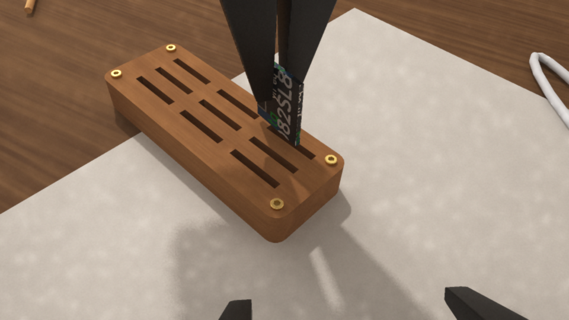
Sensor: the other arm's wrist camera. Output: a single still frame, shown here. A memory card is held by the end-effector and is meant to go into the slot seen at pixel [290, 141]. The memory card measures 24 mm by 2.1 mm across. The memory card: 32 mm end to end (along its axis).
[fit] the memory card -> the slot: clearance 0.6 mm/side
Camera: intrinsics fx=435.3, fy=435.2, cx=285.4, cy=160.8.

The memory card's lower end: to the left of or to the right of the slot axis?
Left
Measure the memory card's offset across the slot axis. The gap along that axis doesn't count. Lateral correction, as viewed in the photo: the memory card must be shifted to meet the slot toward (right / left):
Right
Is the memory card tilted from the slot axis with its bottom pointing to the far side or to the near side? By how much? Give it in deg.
Far side, 3°
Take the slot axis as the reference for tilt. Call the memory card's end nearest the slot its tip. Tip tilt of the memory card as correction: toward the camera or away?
As correction, the tip should be tilted 3° toward the camera.
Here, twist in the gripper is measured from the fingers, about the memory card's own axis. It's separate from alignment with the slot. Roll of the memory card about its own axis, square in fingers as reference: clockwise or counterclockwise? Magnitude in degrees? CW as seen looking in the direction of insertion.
Counterclockwise, 23°
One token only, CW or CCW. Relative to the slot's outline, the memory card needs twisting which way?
CCW
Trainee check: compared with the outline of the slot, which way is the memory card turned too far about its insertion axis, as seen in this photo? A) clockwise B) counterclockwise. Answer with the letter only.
A
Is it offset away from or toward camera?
Away
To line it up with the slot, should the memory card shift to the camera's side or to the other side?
the camera's side
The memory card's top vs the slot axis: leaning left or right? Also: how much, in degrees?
Left, 1°
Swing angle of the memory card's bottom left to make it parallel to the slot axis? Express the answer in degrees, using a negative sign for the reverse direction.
1
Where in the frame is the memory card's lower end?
[278, 128]
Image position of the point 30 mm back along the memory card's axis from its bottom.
[278, 71]
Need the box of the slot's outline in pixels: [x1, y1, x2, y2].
[266, 124, 316, 160]
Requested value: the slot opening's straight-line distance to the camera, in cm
17.9 cm
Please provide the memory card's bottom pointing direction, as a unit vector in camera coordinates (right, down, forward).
[-0.02, 0.62, 0.78]
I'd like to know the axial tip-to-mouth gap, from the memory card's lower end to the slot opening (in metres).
0.003 m
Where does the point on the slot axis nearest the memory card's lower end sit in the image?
[291, 136]
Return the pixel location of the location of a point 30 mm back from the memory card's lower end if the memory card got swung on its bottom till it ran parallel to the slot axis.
[281, 68]
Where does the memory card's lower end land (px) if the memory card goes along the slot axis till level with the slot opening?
[277, 133]
